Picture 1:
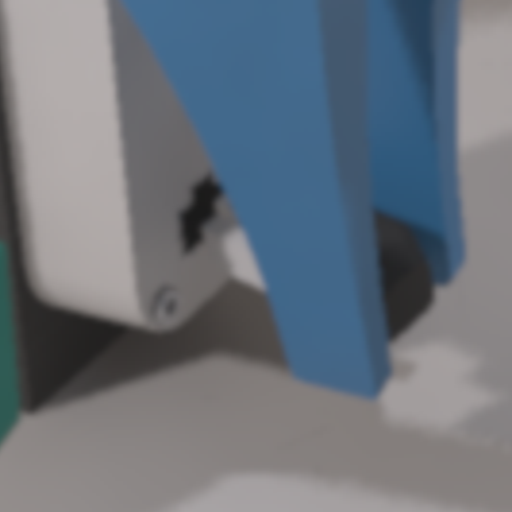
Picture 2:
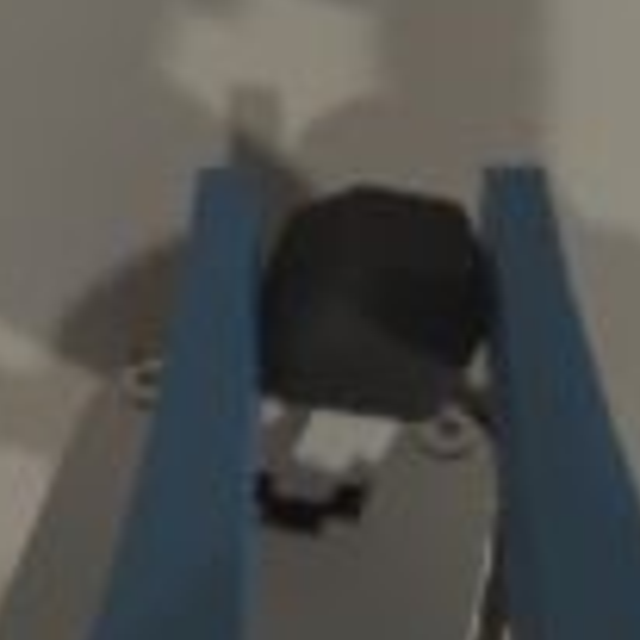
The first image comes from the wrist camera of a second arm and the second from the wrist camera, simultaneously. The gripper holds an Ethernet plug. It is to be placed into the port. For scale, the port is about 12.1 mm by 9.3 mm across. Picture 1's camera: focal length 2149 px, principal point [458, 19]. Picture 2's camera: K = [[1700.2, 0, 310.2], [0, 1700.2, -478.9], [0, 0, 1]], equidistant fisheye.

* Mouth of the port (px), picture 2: [301, 479]
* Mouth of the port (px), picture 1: [204, 215]
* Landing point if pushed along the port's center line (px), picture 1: [204, 215]
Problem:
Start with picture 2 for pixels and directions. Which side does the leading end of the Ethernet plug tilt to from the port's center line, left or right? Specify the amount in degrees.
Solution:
Left, 15.3°
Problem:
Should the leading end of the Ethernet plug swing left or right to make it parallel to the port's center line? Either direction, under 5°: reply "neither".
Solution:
Right
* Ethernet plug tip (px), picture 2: [300, 449]
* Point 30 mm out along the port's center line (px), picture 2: [299, 270]
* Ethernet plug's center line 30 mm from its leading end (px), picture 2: [400, 247]
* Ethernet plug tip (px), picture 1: [235, 222]
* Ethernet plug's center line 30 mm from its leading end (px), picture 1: [394, 296]
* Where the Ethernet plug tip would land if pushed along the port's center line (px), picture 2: [300, 480]
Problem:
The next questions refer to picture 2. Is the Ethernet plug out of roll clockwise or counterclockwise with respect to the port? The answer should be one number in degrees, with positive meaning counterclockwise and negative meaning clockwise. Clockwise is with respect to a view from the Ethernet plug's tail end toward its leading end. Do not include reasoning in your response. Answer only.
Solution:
12.4
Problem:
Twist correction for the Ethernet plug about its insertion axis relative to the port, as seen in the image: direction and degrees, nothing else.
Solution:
clockwise 12.4°
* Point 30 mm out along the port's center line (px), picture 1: [395, 258]
